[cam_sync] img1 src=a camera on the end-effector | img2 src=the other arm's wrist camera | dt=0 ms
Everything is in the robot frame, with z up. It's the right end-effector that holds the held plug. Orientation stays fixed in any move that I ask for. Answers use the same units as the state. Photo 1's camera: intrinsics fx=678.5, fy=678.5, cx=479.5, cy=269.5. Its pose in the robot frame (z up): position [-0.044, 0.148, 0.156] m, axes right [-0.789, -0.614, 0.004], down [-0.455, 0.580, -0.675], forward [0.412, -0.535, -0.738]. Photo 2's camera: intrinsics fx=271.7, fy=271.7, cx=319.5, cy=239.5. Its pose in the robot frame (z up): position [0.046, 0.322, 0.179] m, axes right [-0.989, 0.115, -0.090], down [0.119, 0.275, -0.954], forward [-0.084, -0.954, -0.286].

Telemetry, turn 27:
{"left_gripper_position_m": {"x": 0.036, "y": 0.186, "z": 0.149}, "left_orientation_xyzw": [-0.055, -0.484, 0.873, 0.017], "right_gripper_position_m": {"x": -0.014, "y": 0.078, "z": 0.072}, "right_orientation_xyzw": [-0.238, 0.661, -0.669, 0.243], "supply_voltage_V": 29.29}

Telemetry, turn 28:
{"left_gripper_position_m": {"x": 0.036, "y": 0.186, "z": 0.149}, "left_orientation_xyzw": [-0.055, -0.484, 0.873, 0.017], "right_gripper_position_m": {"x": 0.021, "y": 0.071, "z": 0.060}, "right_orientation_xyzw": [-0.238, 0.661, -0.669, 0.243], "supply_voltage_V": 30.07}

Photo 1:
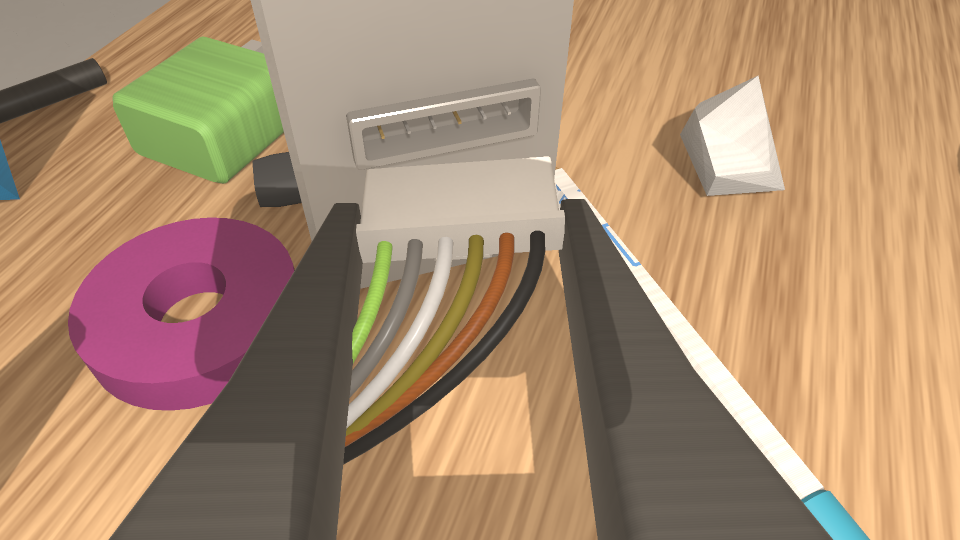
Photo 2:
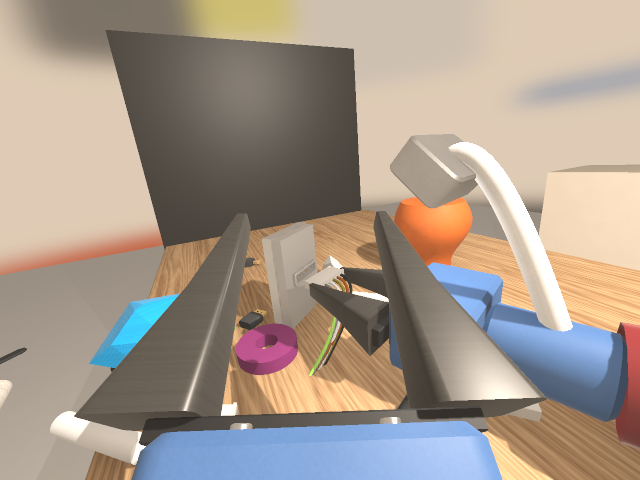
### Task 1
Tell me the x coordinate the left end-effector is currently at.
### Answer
0.036

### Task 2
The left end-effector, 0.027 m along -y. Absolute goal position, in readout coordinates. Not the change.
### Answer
{"x": 0.036, "y": 0.159, "z": 0.149}

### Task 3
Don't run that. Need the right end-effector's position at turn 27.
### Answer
{"x": -0.014, "y": 0.078, "z": 0.072}

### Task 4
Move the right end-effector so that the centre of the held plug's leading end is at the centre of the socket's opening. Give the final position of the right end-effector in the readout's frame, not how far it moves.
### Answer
{"x": 0.032, "y": 0.061, "z": 0.062}
